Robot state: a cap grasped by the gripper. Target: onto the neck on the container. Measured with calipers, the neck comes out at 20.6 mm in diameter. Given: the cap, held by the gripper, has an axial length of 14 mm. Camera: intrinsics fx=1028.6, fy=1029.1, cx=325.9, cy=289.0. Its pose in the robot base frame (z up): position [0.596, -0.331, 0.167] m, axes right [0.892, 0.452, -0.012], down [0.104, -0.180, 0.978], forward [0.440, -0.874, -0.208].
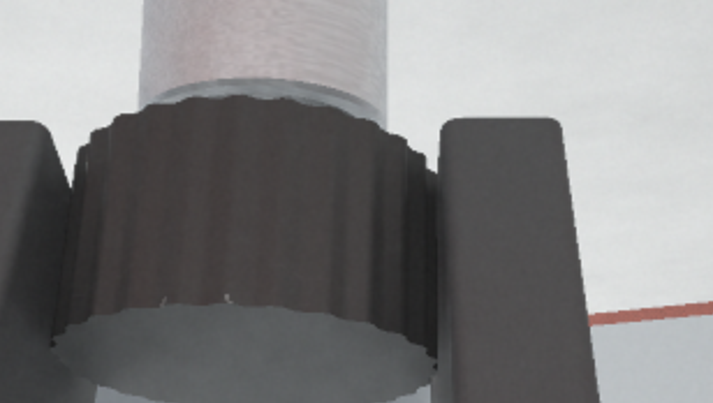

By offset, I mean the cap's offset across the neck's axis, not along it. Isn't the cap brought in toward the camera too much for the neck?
Yes

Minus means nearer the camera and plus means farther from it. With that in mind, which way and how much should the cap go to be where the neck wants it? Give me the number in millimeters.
+3 mm

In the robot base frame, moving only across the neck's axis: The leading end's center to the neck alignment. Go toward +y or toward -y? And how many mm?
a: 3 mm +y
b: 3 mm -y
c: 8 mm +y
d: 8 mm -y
b

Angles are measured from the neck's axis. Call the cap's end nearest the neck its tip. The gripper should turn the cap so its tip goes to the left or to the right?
So the tip goes to the left.
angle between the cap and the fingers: 15 degrees
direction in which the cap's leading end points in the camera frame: [0.03, -0.94, 0.35]

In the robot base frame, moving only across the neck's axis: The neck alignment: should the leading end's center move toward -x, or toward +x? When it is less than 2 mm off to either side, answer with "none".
none
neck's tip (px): [263, 133]
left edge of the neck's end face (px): [142, 128]

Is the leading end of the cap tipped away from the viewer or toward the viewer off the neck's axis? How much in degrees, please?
8 degrees away
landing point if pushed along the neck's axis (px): [259, 117]

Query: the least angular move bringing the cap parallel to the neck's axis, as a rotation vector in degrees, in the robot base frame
[7, 5, 0]
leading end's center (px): [257, 189]

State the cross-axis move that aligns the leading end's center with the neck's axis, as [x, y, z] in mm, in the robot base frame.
[1.6, -3.0, 0.0]
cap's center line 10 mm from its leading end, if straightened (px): [254, 314]

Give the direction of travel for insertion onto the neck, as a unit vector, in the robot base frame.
[0.00, 0.00, -1.00]
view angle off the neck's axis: 69 degrees
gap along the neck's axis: 6 mm
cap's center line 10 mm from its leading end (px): [250, 309]
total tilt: 8 degrees
